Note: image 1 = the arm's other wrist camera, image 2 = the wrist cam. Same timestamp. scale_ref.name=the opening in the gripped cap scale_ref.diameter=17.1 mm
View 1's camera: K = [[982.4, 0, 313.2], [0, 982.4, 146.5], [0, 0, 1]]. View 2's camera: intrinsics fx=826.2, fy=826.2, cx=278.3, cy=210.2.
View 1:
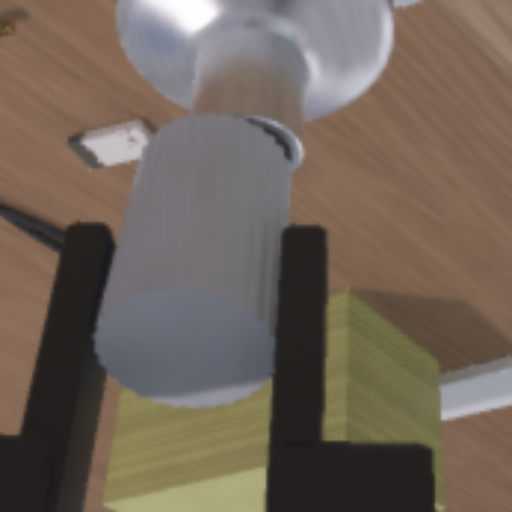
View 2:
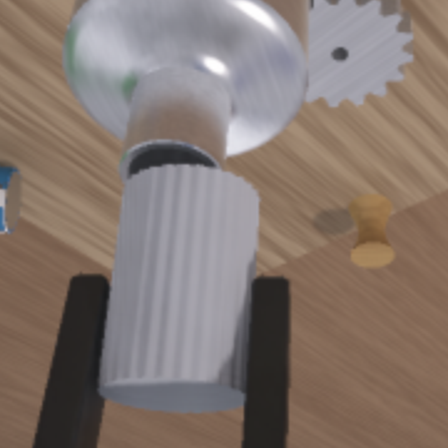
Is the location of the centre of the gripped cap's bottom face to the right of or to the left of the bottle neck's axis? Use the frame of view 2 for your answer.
Right

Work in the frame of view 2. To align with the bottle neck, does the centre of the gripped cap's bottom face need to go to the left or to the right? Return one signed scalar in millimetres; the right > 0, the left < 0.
-3.6

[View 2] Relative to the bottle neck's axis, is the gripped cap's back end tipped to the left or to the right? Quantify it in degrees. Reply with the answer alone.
Right, 2.1°

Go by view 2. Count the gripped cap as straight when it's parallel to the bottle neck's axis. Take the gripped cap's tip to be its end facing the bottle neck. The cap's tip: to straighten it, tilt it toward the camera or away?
Away, by 12.5°.

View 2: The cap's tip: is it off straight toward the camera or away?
Toward, by 12.5°.

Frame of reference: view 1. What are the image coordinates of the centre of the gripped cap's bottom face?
(215, 173)

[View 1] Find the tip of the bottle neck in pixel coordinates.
(243, 154)

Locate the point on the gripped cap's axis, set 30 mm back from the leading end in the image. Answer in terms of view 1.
(186, 347)

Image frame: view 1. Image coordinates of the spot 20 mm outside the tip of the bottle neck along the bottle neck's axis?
(231, 279)

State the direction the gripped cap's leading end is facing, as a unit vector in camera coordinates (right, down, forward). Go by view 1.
[0.03, -0.63, 0.78]

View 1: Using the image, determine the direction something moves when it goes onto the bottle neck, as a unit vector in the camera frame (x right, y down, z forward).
[0.03, -0.78, 0.62]

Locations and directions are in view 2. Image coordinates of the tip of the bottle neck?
(171, 177)

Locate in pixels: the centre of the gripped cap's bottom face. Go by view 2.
(191, 196)

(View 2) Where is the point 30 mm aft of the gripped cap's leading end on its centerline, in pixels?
(174, 392)

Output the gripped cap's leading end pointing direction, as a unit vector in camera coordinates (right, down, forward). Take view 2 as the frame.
[0.03, -0.90, 0.43]

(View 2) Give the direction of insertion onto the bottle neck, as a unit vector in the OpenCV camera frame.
[0.03, -0.78, 0.62]

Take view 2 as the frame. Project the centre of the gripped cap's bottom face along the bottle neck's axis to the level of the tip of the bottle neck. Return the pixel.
(194, 178)

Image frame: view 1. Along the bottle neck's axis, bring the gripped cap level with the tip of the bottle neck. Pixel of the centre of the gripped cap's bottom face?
(217, 152)
